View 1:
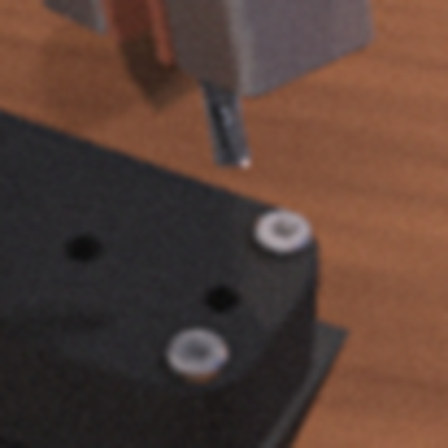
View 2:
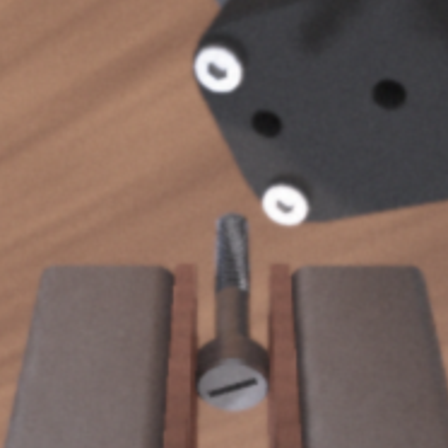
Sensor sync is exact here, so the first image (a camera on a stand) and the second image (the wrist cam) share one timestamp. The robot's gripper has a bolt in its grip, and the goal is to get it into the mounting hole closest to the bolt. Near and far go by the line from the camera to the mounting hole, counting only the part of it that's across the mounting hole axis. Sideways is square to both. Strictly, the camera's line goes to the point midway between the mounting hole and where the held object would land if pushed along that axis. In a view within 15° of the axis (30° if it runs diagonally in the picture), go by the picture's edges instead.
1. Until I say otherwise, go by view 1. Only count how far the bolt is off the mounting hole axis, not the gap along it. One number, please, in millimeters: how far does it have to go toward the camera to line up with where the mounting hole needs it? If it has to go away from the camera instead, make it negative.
+2.4 mm
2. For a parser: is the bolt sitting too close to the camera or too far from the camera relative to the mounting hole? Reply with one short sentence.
It is too far from the camera.
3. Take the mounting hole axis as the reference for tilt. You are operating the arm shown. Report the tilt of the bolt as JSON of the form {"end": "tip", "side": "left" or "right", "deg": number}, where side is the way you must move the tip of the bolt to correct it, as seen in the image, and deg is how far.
{"end": "tip", "side": "left", "deg": 12}
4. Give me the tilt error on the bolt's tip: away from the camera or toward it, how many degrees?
Toward the camera, 14°
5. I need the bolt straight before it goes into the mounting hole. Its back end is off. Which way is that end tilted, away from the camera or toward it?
Away from the camera.
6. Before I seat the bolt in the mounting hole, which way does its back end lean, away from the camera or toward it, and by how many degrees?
Away from the camera, by 14 degrees.
